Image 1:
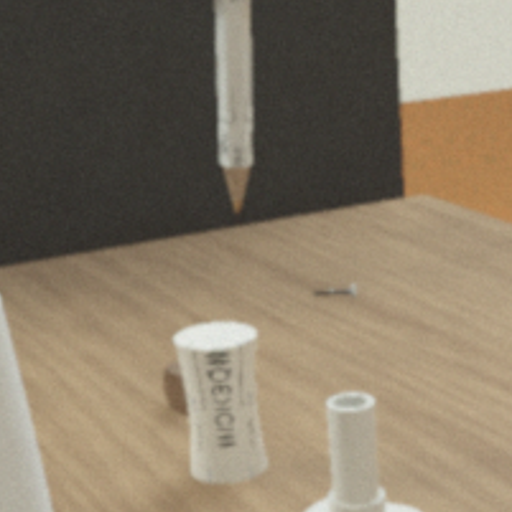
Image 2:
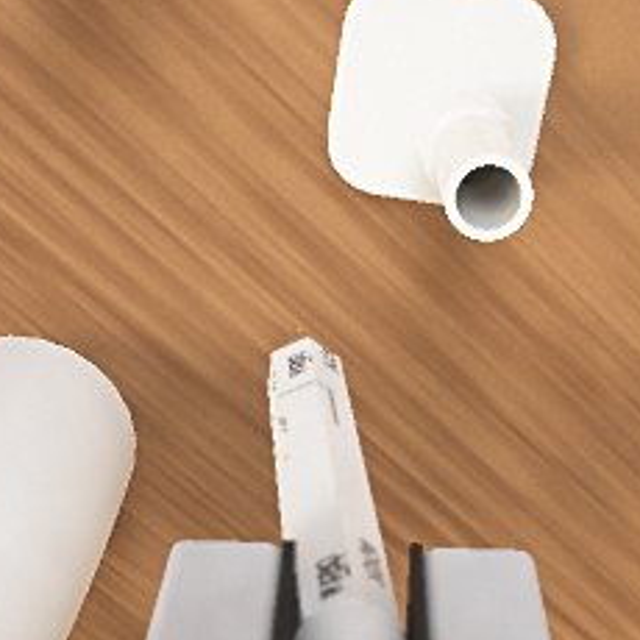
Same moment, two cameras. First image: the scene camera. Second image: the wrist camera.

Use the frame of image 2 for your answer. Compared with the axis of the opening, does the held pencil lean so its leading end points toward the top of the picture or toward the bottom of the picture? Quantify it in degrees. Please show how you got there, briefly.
Leading end at (296, 330)
50 mm back along its center line: (324, 497)
If it were straight, that would be at (285, 490)
The difference has a component of 7.5 px toward the bottom of the picture
At about 8.32 px/mm, that's 7.5 / 8.32 = 0.9 mm
Its tail end leans asin(0.9 / 50) = 1° that way, so its leading end points toward the top of the picture
Final answer: 1° up
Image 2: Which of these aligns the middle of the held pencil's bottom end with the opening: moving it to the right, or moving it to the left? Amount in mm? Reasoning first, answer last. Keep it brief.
Leading end at (296, 330), opening at (488, 197)
Gap along the axis ≈ 65.6 mm
Pushed straight in, it lands at (305, 208)
Its miss has a component of 183.0 px to the left
Scale that way ≈ 5.44 px/mm
Offset = 183.0 / 5.44 = 33.6 mm
Final answer: 33.6 mm right
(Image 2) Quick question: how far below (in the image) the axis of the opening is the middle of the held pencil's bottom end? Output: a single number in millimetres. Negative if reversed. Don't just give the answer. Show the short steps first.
Leading end at (296, 330), opening at (488, 197)
Gap along the axis ≈ 65.6 mm
Pushed straight in, it lands at (305, 208)
Its miss has a component of 9.9 px toward the bottom of the picture
Scale that way ≈ 5.34 px/mm
Offset = 9.9 / 5.34 = 1.9 mm
Final answer: 1.9
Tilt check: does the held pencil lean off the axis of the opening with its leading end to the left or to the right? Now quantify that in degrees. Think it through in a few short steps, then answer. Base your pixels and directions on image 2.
Leading end at (296, 330)
50 mm back along its center line: (324, 497)
If it were straight, that would be at (285, 490)
The difference has a component of 38.3 px to the right
At about 9.32 px/mm, that's 38.3 / 9.32 = 4.1 mm
Its tail end leans asin(4.1 / 50) = 5° that way, so its leading end points to the left
Final answer: 5° left
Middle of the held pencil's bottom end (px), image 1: (237, 211)
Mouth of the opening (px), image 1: (350, 401)
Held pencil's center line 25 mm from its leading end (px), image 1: (235, 134)
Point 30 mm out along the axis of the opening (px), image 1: (345, 318)
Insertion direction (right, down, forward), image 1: [0.02, 0.91, 0.42]
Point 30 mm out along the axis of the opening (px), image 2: (507, 244)
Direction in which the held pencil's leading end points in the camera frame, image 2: [-0.10, -0.43, 0.90]
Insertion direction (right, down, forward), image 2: [-0.02, -0.42, 0.91]
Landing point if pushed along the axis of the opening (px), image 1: (255, 398)
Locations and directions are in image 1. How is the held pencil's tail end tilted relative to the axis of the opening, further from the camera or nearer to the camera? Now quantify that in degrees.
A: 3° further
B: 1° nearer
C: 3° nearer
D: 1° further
C
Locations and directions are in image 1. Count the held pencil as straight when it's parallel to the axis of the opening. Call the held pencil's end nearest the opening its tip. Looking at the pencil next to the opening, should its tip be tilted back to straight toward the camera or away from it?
Its tip should be tilted back toward the camera.
